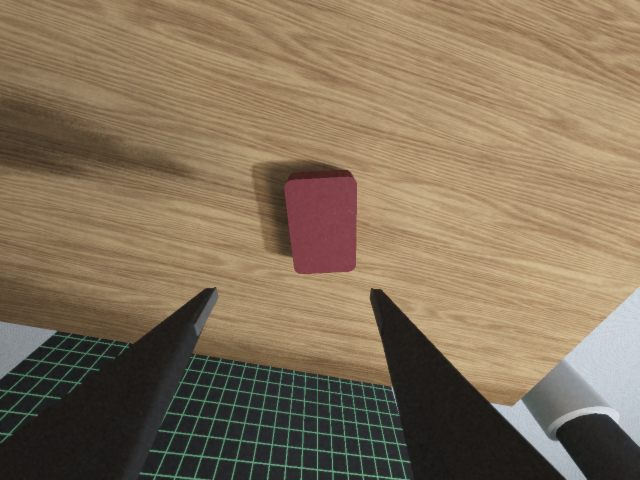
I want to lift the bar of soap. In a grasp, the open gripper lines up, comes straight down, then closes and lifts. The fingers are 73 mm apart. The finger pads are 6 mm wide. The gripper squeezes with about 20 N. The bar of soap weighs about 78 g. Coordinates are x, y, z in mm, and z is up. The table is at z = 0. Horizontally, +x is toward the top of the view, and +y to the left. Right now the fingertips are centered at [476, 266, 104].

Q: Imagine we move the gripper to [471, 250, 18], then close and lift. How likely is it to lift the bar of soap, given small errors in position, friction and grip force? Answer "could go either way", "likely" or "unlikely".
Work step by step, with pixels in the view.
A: Open fingertips: [276, 227] and [368, 228]
Their height above the table: 18 mm
Way in: clear.
The fingers overlap it by 6 mm from their tips.
Width at the pads: 52 mm
Once gripped, the pads press on it head-on.
Weight: about 78 g
Center of mass: [322, 224], 1 mm horizontally from the middle of where it's gripped
The pads can hold that.
Answer: likely

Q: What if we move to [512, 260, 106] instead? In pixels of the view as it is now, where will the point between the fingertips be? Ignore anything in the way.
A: [303, 225]

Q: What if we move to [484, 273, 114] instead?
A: [274, 292]

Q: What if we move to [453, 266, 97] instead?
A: [297, 317]

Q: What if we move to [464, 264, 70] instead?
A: [302, 272]
